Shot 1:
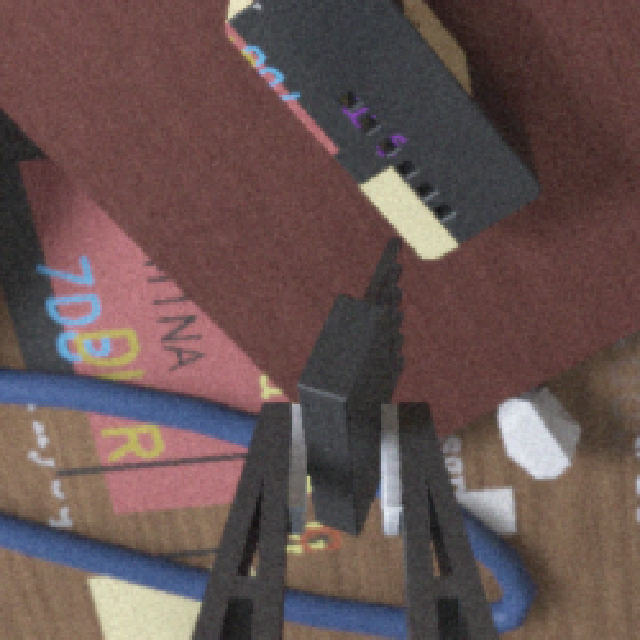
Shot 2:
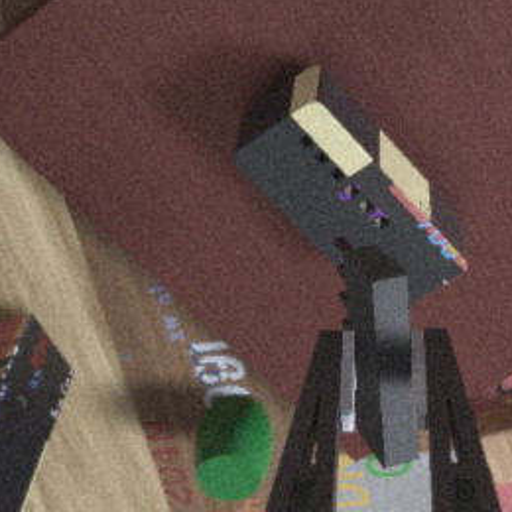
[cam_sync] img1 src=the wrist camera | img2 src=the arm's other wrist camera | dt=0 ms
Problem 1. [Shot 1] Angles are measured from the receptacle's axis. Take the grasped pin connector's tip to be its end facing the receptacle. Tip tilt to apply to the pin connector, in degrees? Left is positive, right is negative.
+22°
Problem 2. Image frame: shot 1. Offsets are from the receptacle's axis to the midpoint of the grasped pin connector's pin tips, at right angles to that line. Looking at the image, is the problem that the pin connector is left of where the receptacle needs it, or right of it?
It's left of it.
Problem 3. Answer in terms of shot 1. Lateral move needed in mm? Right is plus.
1.2 mm
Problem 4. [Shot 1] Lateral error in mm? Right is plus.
-1.2 mm
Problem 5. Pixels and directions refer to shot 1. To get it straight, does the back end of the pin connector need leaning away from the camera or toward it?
Toward the camera
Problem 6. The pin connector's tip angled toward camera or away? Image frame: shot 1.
toward
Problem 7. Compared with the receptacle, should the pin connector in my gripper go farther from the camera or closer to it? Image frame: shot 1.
It should go farther from the camera.
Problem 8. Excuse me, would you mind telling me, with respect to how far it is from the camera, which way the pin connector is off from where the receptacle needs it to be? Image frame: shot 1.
Too near the camera
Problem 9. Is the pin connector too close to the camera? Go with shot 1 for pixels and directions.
Yes.
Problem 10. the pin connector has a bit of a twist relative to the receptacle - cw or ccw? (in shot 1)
cw
